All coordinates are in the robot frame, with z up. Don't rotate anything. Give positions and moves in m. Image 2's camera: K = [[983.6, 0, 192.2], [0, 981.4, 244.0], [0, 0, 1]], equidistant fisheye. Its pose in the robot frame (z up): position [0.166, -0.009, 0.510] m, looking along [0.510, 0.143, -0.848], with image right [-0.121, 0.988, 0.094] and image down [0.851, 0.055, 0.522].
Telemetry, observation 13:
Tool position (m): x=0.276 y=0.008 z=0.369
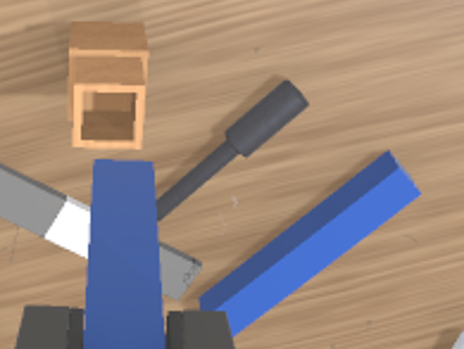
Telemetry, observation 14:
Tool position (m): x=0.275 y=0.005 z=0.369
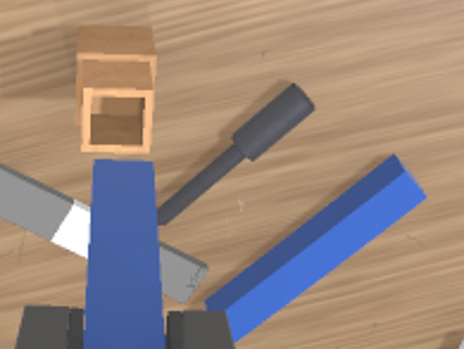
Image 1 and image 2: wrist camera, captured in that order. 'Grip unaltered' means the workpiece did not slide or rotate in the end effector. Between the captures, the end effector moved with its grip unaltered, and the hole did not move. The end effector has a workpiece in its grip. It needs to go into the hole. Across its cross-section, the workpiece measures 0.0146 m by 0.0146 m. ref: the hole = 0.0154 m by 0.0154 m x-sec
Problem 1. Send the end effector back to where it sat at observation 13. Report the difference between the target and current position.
x=0.001 y=0.003 z=0.000
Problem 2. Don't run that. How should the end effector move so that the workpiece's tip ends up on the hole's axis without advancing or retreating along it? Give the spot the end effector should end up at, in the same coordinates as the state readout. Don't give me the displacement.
x=0.278 y=0.005 z=0.369
